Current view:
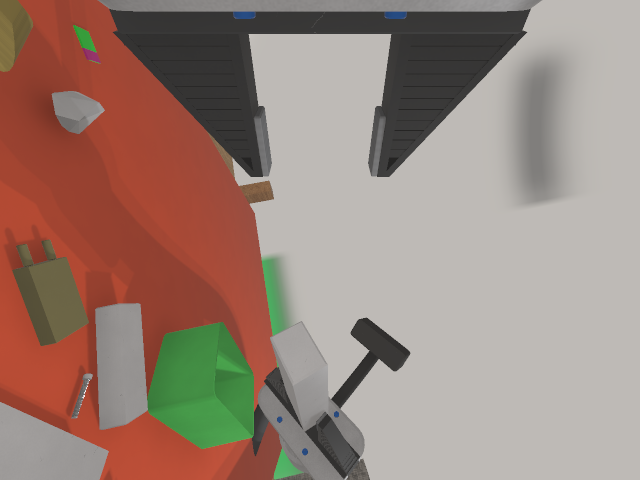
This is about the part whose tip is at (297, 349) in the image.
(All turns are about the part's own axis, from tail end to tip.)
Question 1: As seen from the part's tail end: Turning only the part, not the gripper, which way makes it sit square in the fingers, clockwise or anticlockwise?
Clockwise
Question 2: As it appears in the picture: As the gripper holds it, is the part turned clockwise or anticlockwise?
Clockwise
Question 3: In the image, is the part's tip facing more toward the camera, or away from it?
Toward
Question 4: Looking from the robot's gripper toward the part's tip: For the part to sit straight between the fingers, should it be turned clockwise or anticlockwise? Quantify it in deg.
Clockwise, 15.1 deg
